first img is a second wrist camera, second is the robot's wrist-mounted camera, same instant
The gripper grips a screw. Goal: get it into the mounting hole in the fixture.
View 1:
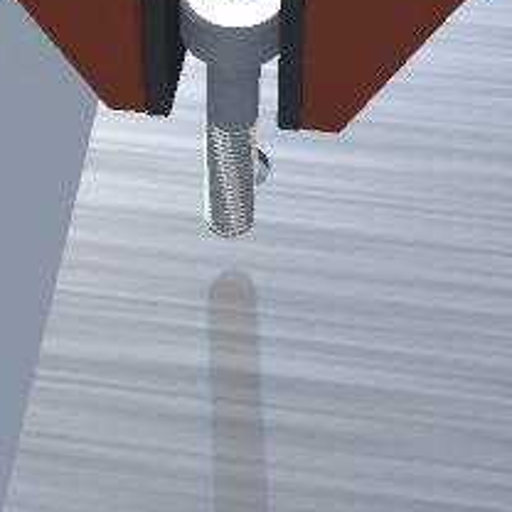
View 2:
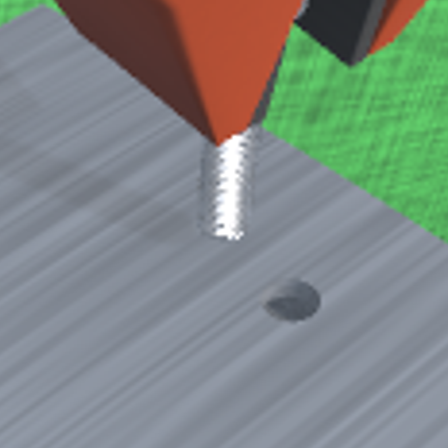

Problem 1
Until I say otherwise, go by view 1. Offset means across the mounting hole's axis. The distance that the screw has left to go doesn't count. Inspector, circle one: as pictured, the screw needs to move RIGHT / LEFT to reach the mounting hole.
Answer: Right
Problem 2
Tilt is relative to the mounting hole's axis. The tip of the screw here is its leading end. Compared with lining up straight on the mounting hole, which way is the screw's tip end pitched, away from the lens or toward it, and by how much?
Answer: Toward the lens, 7°
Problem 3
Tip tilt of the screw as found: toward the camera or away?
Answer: As found, the tip is tilted 7° toward the camera.
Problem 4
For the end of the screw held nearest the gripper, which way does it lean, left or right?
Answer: right
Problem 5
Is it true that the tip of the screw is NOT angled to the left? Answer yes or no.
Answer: no
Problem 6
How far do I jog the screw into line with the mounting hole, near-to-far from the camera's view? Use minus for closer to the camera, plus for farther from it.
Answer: +9 mm
